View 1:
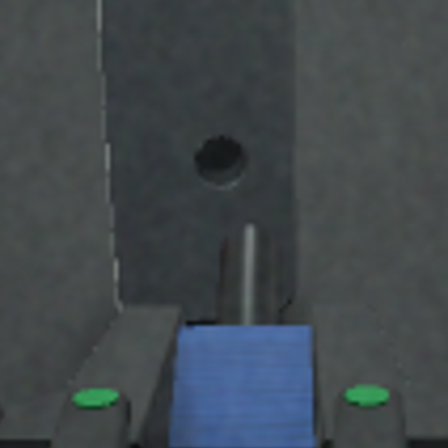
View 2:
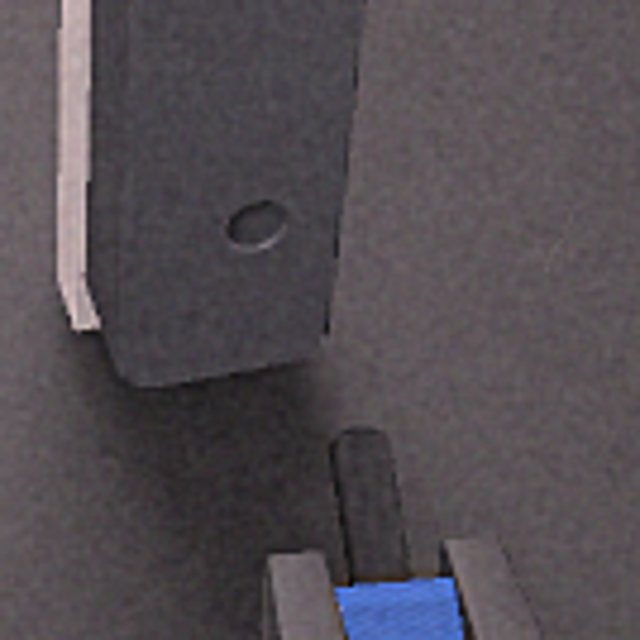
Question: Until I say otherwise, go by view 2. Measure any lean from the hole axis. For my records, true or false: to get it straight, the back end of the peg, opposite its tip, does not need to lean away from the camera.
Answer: True
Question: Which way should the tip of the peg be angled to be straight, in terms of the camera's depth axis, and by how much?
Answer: Away from the camera, 16°
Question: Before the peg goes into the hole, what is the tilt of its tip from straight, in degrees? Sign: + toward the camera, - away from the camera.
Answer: +16°
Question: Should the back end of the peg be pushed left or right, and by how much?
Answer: Right, 14°
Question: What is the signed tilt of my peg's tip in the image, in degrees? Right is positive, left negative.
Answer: 14°
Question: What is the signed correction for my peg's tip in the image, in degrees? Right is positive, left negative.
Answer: -14°
